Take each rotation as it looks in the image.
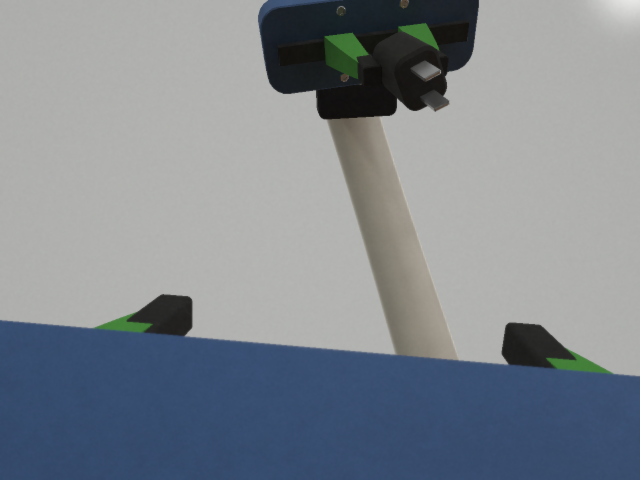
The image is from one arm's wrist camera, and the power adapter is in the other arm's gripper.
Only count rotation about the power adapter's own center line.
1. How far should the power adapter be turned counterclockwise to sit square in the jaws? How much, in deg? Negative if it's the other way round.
-21
